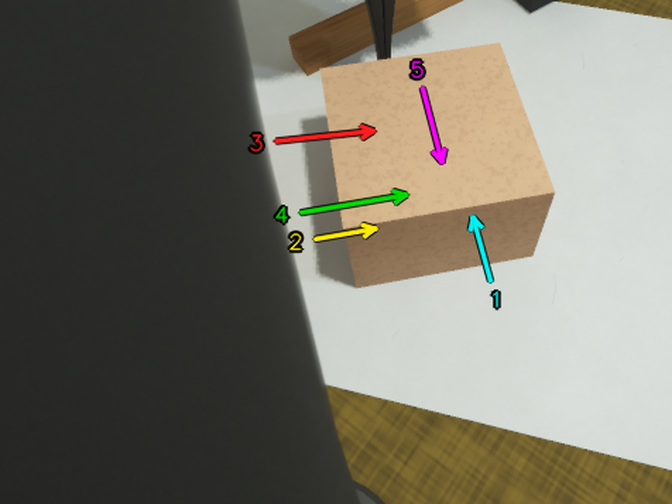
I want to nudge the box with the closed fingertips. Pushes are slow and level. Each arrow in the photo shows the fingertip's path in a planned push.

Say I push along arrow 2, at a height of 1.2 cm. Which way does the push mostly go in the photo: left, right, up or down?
right

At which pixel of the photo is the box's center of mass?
[428, 164]

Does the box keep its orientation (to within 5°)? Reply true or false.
false
